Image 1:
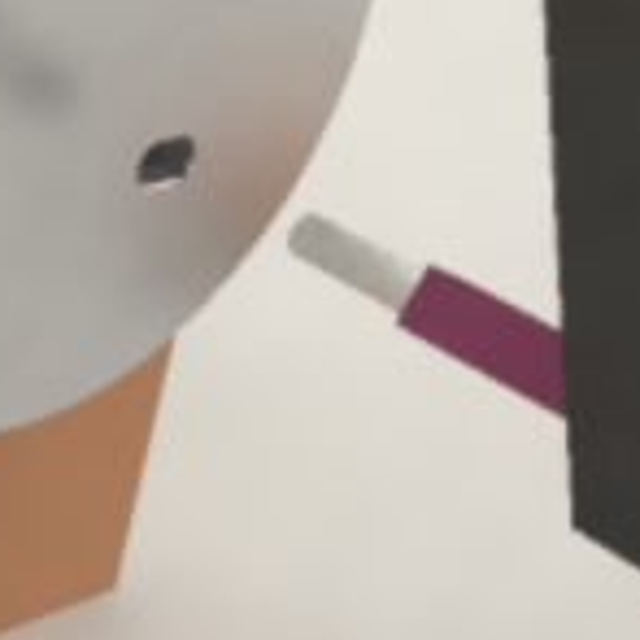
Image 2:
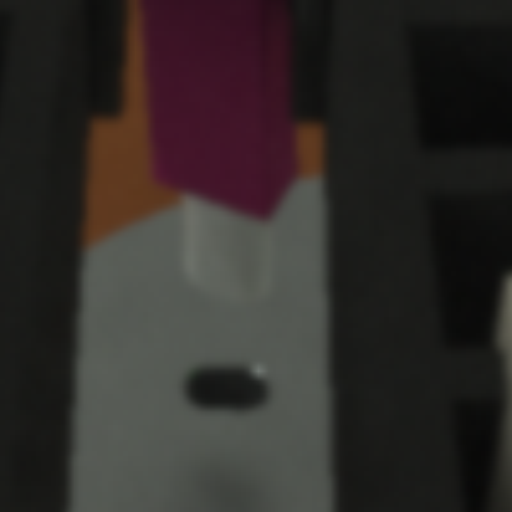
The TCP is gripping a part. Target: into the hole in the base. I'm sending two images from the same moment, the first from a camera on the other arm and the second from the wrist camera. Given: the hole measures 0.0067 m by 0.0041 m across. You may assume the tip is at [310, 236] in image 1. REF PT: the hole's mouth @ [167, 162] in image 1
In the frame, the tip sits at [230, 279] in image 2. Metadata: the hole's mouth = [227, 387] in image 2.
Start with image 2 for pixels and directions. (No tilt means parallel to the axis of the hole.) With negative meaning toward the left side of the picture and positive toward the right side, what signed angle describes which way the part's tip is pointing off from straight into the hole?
+3°

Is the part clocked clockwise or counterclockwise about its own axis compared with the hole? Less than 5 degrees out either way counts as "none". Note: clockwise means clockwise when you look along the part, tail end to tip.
clockwise

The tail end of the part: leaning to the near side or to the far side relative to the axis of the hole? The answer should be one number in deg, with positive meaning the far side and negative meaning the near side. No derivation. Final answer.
0
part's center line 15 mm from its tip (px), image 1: [466, 321]
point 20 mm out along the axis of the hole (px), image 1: [348, 265]
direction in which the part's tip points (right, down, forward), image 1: [-0.62, -0.45, 0.64]
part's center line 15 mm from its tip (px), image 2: [224, 152]
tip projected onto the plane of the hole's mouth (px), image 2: [226, 392]
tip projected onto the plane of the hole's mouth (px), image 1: [169, 156]
